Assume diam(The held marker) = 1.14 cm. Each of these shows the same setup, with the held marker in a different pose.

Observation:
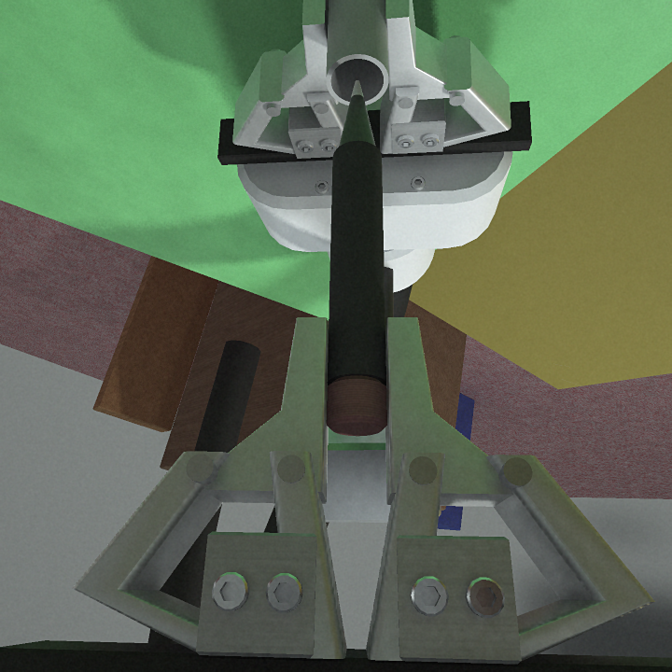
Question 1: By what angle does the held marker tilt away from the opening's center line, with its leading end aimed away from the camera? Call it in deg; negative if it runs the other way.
0
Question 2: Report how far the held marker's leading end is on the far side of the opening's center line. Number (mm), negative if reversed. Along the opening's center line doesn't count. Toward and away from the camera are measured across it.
0.0
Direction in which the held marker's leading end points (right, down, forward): [0.02, -0.91, 0.41]

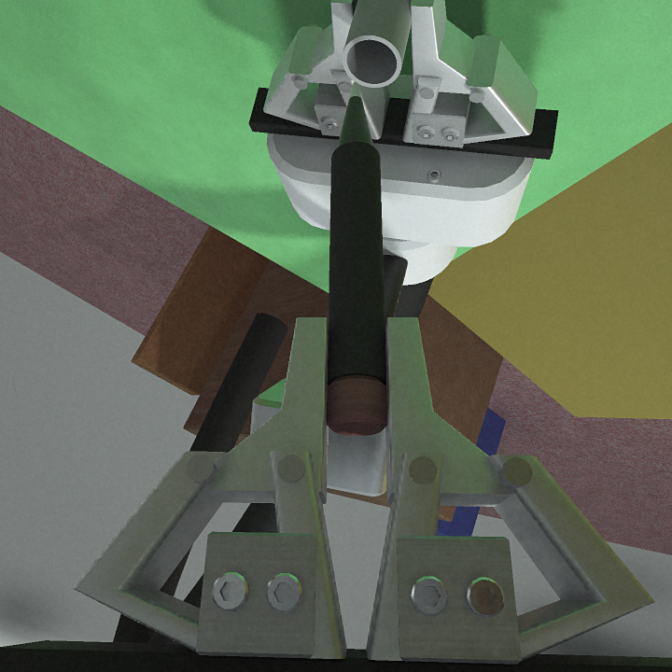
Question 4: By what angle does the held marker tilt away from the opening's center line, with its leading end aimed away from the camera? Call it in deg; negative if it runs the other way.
3
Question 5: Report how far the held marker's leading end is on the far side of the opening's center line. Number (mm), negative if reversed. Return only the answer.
-0.9
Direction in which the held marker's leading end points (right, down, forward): [0.01, -0.91, 0.42]

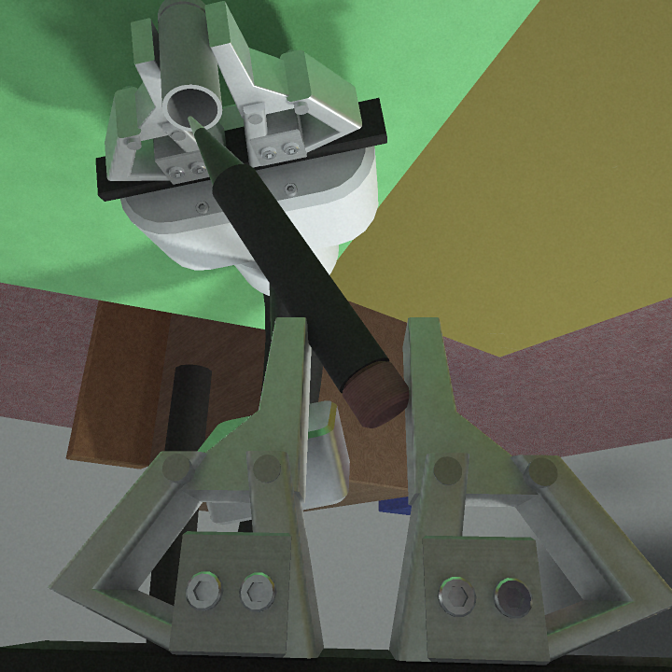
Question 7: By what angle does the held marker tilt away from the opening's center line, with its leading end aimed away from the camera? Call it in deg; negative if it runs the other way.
5
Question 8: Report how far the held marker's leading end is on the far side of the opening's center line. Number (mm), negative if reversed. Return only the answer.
-8.0
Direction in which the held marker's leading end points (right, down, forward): [-0.51, -0.77, 0.38]

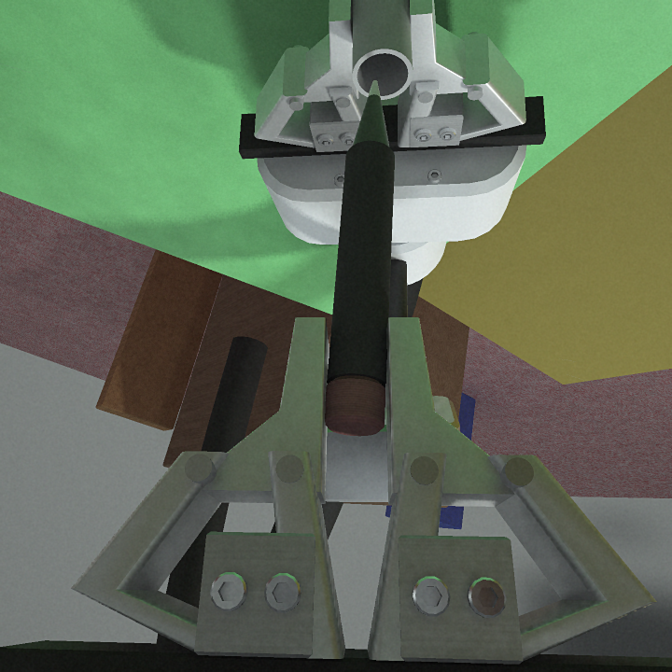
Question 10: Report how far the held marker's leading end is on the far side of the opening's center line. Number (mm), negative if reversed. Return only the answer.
-3.7
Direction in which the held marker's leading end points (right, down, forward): [0.08, -0.91, 0.41]

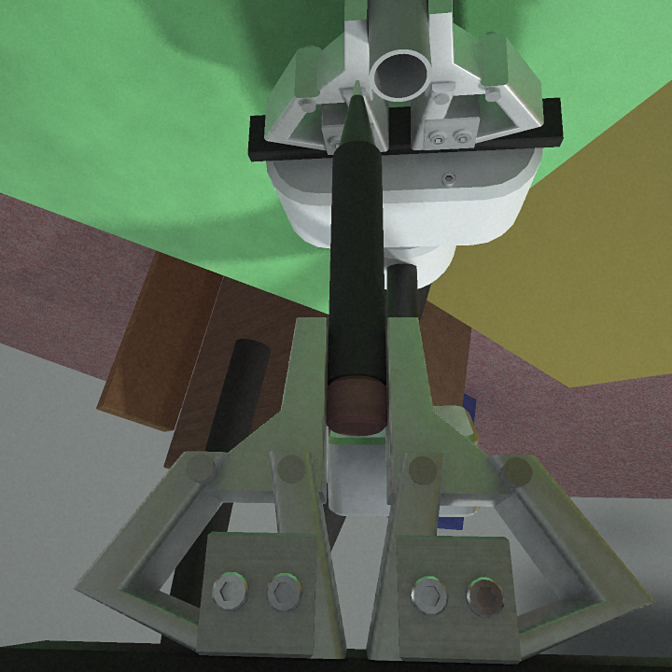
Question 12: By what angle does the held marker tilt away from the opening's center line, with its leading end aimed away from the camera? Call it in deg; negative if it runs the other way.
0
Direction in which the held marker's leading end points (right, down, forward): [0.02, -0.91, 0.41]

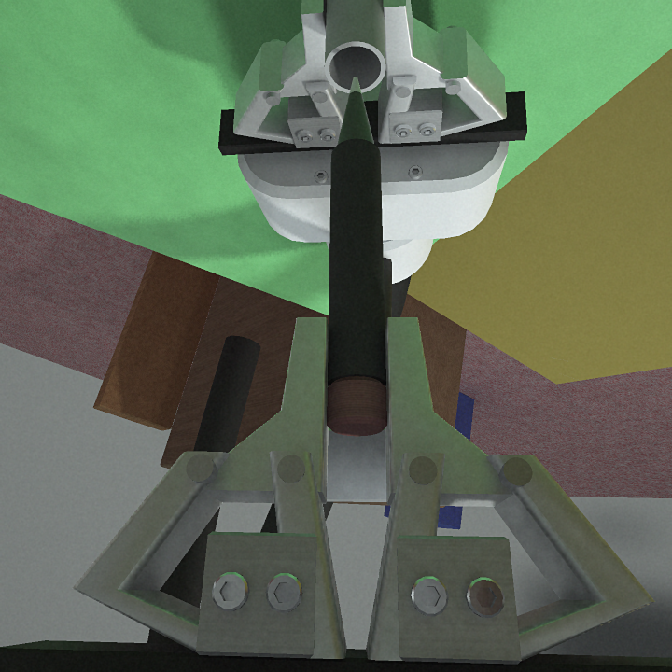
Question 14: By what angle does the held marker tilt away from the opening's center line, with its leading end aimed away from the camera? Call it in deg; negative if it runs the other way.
-1
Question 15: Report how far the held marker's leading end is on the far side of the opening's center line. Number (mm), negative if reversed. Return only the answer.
-2.1
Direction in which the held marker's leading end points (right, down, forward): [0.01, -0.92, 0.39]

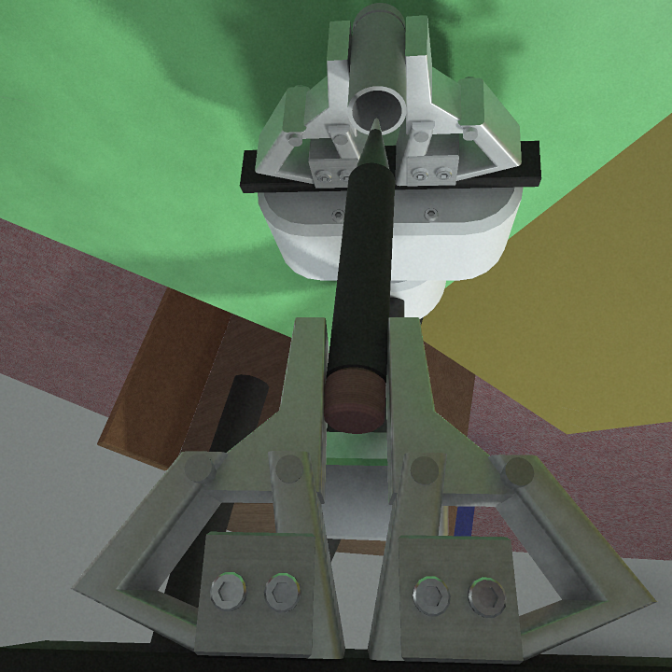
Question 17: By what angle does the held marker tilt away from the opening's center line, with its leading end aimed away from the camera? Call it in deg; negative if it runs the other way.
5
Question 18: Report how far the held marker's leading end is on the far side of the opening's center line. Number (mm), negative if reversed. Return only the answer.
1.5
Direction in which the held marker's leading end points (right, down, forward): [0.09, -0.83, 0.55]

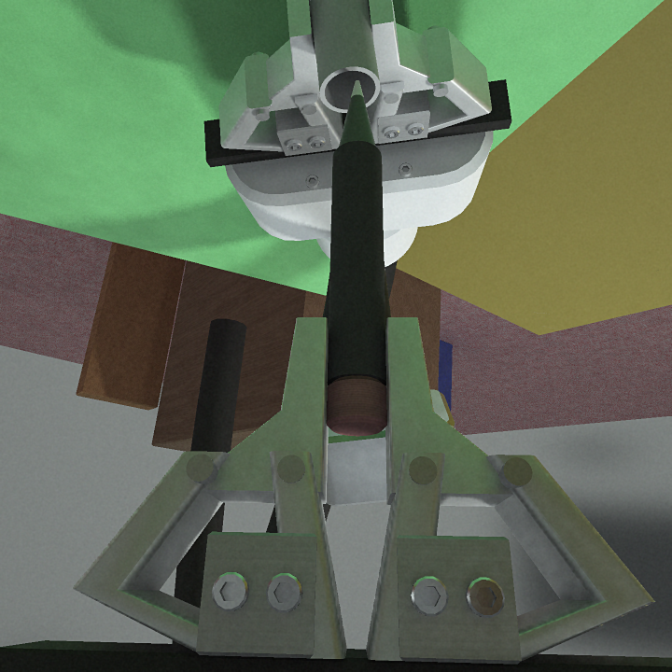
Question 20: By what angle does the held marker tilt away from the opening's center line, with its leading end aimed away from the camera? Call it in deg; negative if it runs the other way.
5
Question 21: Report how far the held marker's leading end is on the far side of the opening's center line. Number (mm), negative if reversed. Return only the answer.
-4.1
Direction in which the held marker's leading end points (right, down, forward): [0.02, -0.91, 0.41]
